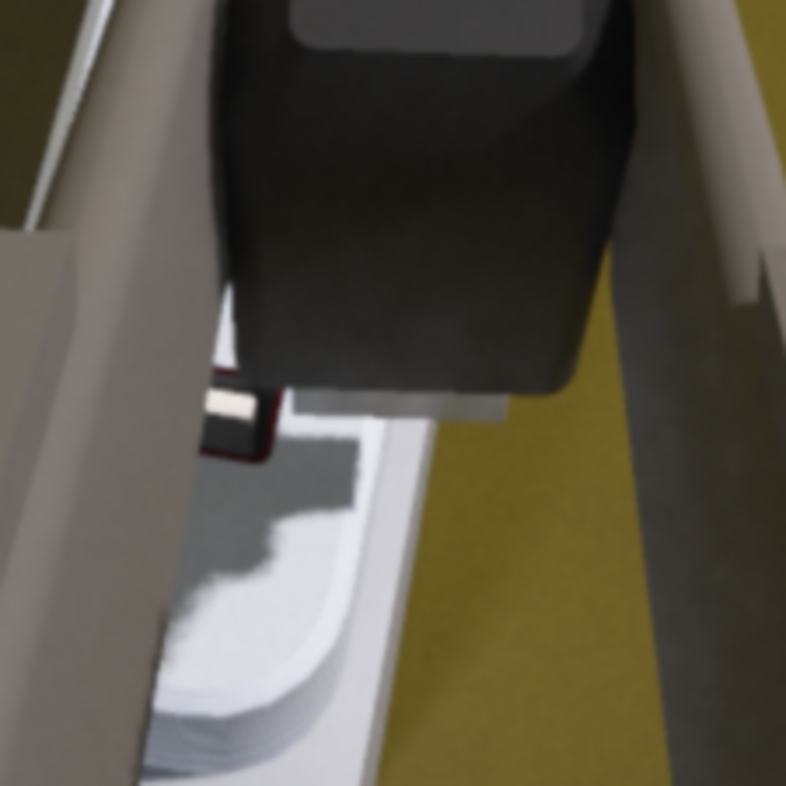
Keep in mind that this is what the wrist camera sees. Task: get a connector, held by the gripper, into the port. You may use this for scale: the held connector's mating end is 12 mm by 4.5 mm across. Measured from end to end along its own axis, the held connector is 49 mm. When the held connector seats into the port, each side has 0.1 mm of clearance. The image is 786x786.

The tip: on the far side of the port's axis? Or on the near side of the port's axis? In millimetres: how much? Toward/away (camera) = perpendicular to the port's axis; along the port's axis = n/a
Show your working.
Tip at [399, 382], port at [170, 402]
Gap along the axis ≈ 11.9 mm
Pushed straight in, it lands at [392, 459]
Its miss has a component of 60.6 px to the near side
Scale that way ≈ 15.79 px/mm
Offset = 60.6 / 15.79 = 3.8 mm
=> 3.8 mm to the near side

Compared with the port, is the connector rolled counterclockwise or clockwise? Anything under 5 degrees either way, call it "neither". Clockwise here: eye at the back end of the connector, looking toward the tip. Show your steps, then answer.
Across its tip, its midline runs from [293, 378] to [505, 385]
Matched to the port, that would run from [295, 363] to [504, 401]
So it's rolled about 9° counterclockwise
=> Counterclockwise

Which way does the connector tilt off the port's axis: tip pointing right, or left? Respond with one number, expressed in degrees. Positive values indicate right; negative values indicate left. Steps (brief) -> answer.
Tip at [399, 382]
30 mm back along its center line: [420, 163]
If it were straight, that would be at [420, 137]
The difference has a component of 1.6 px left
At about 21.09 px/mm, that's 1.6 / 21.09 = 0.1 mm
Its back end leans asin(0.1 / 30) = 0° that way
=> 0

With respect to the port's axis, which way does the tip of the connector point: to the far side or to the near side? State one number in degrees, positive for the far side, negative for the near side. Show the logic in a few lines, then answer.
If it were straight, the connector would be seen about 22° from end-on
It's seen about 20° from end-on
Its back end leans 22 - 20 = 2° to the near side, so its tip points to the far side
=> +2

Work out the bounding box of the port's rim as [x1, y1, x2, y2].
[61, 348, 278, 458]

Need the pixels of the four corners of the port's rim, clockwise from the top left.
[80, 348], [278, 384], [262, 458], [61, 421]

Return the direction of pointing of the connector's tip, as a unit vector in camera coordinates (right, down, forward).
[-0.06, 0.51, 0.86]

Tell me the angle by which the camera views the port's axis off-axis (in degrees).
22

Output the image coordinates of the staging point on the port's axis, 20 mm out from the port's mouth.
[158, 262]
